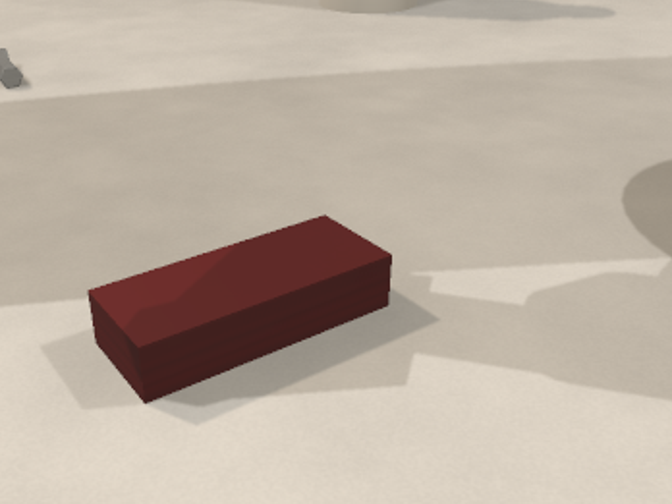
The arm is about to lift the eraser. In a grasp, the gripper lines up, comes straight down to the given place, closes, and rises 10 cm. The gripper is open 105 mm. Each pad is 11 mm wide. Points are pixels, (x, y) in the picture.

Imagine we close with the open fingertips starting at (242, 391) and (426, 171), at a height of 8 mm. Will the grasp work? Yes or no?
No
